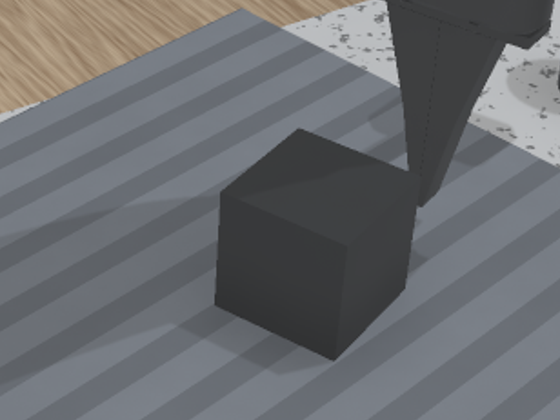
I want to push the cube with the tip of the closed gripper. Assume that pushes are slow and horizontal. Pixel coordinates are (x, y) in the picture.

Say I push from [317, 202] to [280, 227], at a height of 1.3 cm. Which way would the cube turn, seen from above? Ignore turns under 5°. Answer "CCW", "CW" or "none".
CCW
